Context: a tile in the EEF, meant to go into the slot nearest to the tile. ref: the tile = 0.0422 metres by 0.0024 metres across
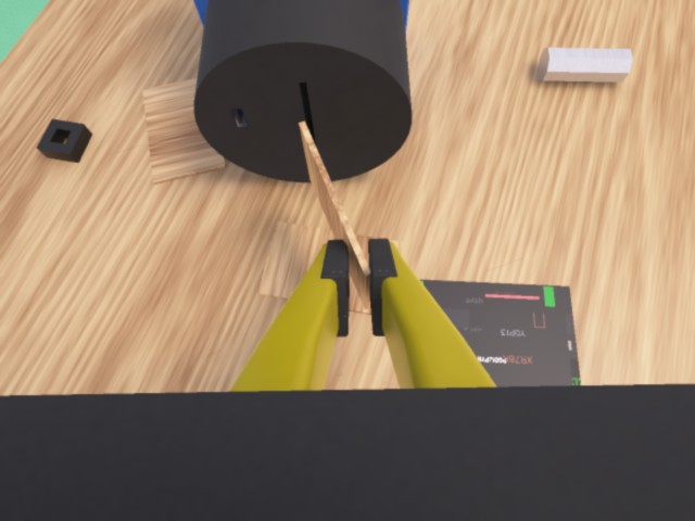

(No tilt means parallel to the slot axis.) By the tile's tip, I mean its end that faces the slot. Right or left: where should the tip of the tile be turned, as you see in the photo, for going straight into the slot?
right

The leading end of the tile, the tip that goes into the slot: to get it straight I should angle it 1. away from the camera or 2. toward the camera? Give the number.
2

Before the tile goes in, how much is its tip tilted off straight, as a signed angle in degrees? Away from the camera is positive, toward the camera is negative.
+3°
